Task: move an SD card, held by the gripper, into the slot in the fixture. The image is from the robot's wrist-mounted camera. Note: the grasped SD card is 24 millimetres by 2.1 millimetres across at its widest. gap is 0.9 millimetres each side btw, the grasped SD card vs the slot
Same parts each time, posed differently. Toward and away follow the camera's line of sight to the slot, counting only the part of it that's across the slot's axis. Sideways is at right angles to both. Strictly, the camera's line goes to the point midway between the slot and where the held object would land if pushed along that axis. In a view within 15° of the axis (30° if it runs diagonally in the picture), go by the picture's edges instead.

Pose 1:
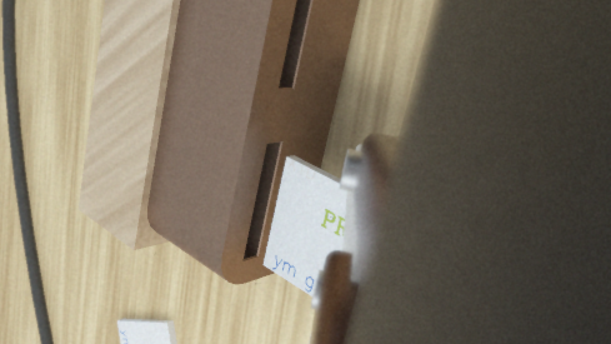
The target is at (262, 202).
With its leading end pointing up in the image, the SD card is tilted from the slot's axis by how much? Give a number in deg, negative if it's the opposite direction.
0
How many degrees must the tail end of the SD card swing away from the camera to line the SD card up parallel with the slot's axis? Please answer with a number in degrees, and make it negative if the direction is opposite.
0
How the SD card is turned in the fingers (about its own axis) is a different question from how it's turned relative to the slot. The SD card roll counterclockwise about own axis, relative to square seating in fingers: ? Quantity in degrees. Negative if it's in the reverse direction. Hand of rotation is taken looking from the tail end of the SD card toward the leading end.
0
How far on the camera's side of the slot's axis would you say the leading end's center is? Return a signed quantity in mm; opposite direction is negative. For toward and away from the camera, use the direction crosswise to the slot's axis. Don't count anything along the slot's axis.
0
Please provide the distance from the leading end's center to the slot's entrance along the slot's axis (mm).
4 mm

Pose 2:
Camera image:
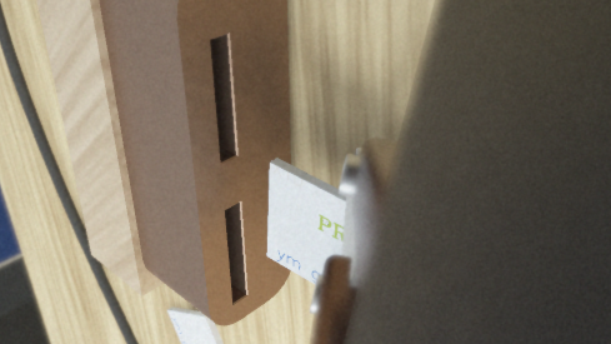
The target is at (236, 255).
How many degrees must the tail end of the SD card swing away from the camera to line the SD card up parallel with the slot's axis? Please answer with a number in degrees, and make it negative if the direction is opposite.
-9
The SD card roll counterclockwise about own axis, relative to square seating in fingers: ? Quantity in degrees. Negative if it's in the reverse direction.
19
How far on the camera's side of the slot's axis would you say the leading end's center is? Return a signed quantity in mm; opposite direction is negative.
12
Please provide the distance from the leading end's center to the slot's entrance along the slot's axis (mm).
10 mm

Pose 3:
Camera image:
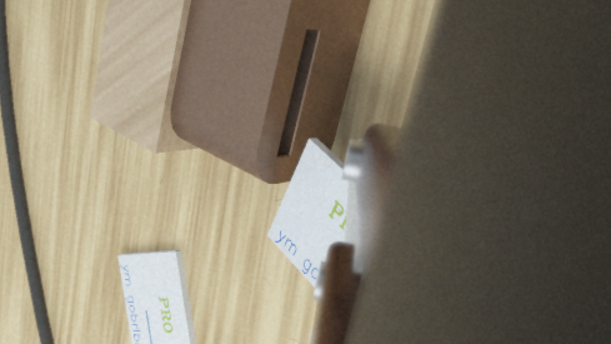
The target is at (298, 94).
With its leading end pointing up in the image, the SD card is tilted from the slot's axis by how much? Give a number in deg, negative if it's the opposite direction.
15
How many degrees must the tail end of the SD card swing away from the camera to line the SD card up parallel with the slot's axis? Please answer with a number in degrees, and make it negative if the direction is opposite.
4
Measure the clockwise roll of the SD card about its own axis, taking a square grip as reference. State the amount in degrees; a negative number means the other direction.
1
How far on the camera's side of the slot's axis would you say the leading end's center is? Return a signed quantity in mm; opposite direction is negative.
-7
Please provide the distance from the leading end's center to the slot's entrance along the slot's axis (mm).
3 mm
